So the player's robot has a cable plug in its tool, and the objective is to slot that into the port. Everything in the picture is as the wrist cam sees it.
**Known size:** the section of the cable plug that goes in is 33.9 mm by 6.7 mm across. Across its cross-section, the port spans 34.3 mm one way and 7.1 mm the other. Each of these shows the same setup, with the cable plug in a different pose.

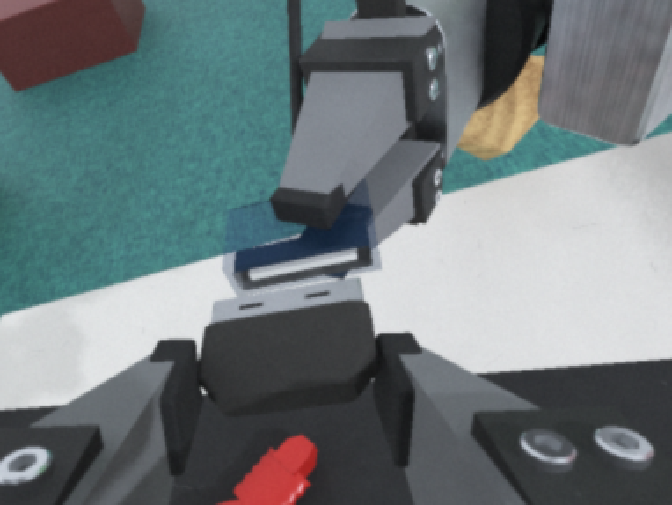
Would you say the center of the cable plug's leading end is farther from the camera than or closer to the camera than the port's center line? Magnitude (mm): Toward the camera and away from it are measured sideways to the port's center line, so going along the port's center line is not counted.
2 mm closer
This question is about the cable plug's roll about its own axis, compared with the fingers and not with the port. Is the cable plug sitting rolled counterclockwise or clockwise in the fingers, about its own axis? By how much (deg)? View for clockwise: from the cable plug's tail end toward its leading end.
14 deg counterclockwise
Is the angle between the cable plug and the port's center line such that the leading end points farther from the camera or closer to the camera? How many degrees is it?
3 deg farther
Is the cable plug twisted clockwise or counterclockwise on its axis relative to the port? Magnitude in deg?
1 deg clockwise

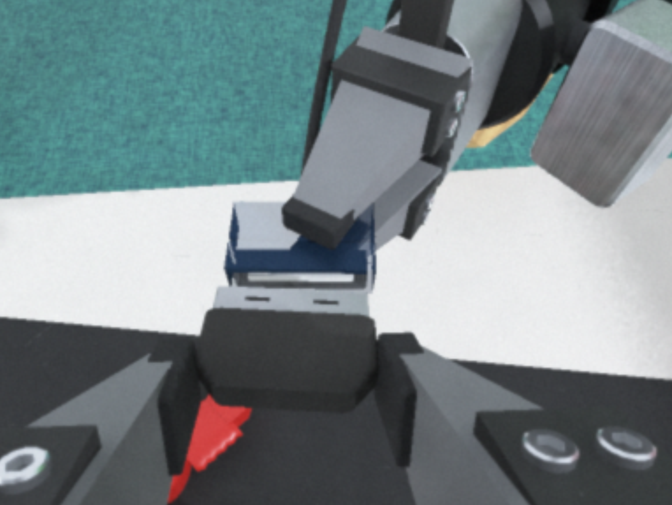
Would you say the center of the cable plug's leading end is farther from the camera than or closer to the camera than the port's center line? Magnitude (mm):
10 mm closer
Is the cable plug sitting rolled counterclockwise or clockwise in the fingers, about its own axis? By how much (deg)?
1 deg clockwise
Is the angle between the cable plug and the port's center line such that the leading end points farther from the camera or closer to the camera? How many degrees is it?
12 deg farther
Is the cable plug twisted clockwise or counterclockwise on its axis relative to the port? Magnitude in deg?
3 deg clockwise

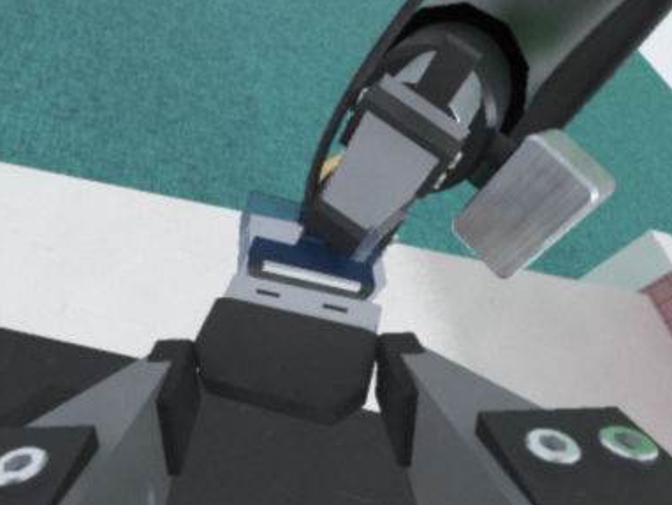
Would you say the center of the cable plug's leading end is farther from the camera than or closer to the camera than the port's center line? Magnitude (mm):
12 mm closer
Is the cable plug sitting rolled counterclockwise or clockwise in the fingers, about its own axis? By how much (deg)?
2 deg counterclockwise
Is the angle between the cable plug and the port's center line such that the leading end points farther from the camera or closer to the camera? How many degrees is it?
2 deg farther
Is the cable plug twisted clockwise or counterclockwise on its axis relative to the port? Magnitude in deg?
23 deg counterclockwise
